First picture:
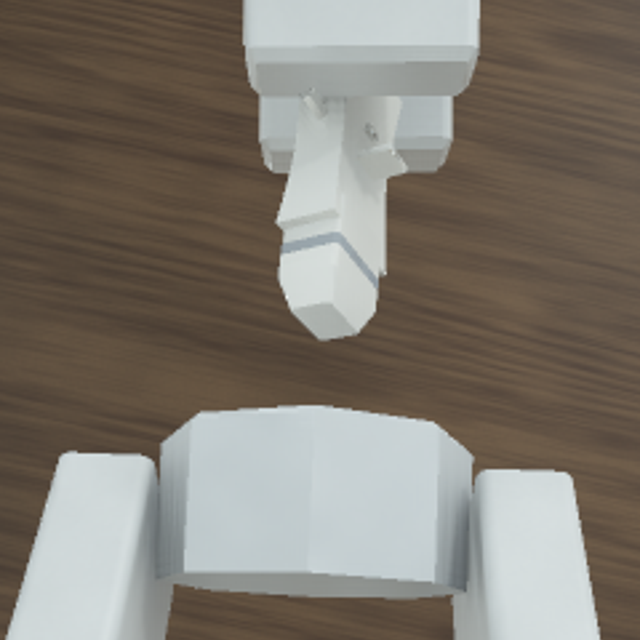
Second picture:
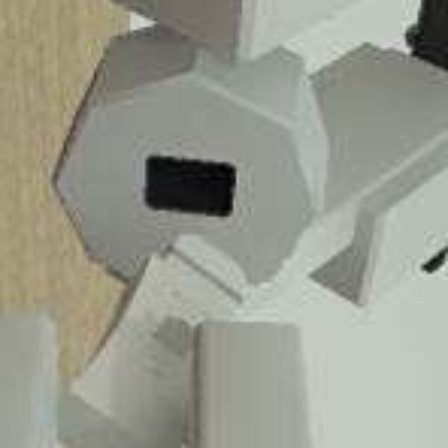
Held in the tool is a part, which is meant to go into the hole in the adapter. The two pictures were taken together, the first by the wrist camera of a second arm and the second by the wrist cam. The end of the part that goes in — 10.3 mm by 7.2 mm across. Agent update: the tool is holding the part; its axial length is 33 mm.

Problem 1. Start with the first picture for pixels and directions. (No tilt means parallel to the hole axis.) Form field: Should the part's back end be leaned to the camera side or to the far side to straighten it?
The back end should be leaned 11° to the camera side.

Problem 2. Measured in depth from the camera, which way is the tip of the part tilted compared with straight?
Toward the camera

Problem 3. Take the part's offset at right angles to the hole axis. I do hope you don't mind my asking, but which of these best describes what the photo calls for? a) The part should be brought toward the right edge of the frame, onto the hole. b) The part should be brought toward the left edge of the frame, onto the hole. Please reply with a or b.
a

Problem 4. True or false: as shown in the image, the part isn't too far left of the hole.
False

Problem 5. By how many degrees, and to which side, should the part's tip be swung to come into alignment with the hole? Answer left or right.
3 degrees, right

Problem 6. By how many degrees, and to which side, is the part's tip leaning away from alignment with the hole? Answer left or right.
3 degrees, left

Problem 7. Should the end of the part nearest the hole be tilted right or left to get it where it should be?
right

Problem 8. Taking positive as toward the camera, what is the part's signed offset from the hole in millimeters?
+3.8 mm

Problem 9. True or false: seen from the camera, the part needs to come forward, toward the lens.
False
